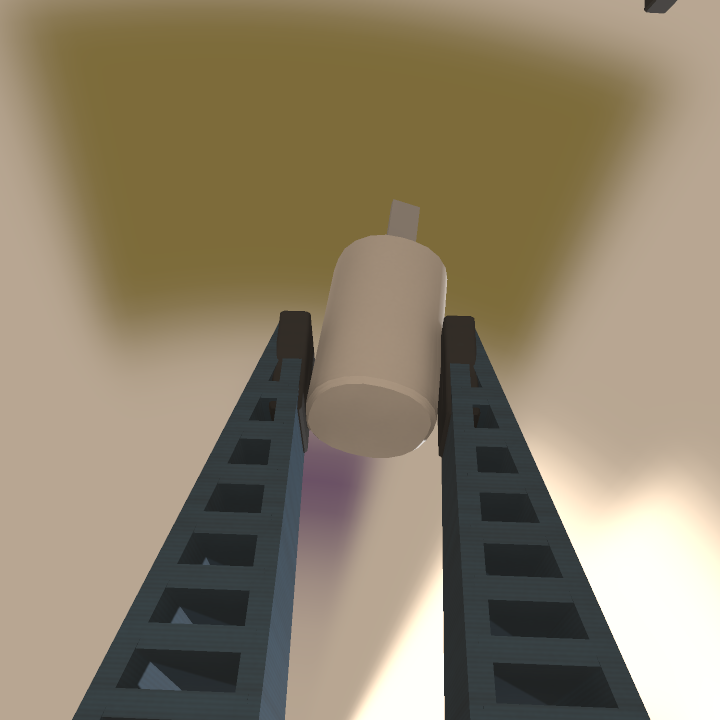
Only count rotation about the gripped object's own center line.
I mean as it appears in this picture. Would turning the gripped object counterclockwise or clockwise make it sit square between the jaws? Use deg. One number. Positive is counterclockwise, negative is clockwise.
16
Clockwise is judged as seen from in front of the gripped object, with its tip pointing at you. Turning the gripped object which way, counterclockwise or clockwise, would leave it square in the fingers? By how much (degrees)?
clockwise, 16°
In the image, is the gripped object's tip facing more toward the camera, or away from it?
away
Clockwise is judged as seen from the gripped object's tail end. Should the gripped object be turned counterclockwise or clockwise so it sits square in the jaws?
counterclockwise
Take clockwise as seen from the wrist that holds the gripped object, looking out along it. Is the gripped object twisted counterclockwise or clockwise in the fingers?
clockwise
